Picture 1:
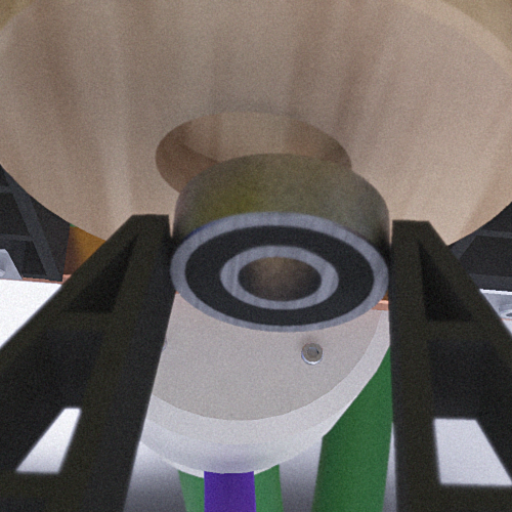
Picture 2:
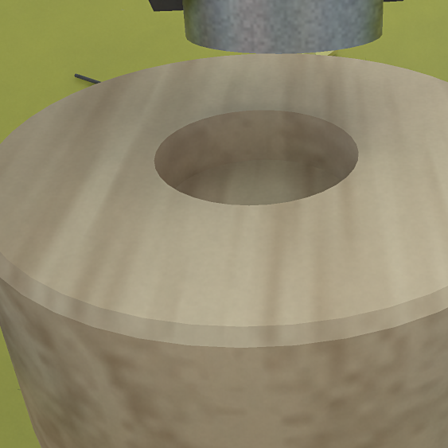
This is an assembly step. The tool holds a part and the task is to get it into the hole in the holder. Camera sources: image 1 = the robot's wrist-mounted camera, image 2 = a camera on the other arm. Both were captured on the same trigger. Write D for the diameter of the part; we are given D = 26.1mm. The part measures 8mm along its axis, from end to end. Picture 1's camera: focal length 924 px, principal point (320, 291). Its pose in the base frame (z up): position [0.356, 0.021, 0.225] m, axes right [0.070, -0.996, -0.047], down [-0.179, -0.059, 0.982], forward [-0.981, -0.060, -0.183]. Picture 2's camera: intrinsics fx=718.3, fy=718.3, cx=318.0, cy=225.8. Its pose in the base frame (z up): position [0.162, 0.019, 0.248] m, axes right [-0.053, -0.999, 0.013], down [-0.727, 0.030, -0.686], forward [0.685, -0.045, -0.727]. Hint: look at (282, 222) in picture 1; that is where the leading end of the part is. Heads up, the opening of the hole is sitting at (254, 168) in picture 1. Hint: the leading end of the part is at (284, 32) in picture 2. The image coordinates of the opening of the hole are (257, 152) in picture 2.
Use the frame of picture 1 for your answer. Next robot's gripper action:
Tilt the part's tail end 8° to the far side, pivoting on its leading end. Shift the part 4 mm left and 9 mm to the far side. Then push it straight in.
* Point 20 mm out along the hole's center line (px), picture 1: (244, 303)
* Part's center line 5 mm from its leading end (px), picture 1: (280, 256)
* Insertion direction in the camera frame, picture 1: [0.03, -0.91, 0.40]
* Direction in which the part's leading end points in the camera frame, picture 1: [0.02, -0.85, 0.52]
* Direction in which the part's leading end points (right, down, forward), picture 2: [0.01, 0.90, 0.44]
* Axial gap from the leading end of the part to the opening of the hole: 13 mm
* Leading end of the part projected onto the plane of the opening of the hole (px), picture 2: (286, 121)
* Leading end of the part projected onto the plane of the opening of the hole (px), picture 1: (287, 132)
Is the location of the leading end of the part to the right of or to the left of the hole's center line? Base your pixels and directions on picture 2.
Right
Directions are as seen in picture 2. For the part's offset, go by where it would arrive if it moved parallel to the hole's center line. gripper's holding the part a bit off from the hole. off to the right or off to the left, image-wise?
to the right
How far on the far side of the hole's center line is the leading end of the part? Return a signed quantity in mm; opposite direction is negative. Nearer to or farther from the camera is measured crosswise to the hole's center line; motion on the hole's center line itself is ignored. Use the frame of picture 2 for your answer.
9
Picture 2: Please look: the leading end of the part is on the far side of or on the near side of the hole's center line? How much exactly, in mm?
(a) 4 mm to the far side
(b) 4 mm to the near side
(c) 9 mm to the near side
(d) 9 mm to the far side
d
